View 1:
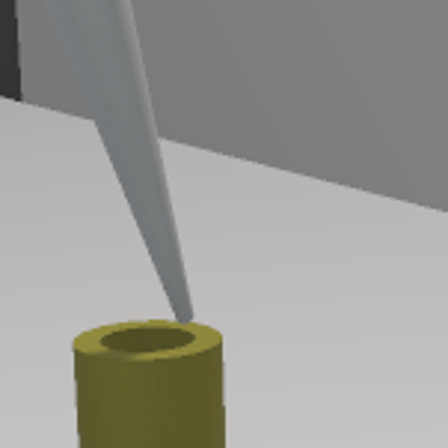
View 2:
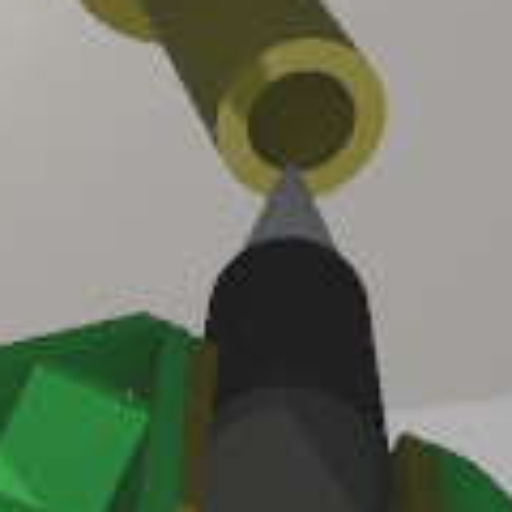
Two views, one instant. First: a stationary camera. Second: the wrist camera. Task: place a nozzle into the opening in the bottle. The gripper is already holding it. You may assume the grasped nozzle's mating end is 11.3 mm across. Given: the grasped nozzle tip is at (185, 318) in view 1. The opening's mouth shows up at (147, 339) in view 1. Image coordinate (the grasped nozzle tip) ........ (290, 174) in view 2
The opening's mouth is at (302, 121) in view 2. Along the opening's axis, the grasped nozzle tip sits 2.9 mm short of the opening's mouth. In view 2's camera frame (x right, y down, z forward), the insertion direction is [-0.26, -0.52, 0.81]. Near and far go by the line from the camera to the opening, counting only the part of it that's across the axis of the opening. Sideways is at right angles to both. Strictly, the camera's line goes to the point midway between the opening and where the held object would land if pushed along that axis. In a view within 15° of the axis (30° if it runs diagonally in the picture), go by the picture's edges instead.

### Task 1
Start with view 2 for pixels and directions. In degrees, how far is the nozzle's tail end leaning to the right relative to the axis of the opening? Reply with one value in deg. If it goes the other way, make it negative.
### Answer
-6
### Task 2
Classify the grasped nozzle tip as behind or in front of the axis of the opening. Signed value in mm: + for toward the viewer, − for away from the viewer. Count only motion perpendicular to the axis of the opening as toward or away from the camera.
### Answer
-3.2
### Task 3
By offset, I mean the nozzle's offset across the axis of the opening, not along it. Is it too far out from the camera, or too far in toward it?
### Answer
Too far out from the camera, 3.2 mm.
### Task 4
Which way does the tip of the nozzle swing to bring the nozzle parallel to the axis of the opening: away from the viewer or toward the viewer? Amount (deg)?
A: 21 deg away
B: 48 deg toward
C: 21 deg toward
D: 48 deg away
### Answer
C
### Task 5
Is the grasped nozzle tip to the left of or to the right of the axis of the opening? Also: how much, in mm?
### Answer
left, 4.1 mm
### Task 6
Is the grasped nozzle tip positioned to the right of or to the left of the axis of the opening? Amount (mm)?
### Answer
left, 4.1 mm
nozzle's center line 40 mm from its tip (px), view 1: (98, 33)
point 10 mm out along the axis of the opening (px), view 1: (144, 261)
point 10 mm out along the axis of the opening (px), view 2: (327, 161)
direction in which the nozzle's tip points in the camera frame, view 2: [0.00, -0.30, 0.96]
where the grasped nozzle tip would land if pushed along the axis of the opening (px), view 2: (283, 163)
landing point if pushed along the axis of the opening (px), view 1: (186, 340)
